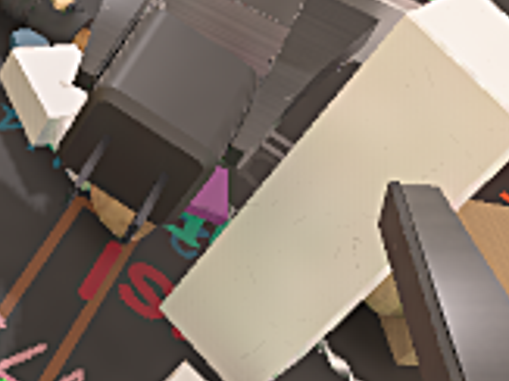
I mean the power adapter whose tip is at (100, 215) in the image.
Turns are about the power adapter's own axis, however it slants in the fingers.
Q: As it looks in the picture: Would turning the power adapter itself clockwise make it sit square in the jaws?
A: no
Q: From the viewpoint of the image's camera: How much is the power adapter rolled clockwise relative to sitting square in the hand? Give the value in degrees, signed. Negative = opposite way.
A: 8
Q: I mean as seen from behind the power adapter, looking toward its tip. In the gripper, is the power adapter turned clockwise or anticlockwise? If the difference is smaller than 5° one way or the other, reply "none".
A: anticlockwise
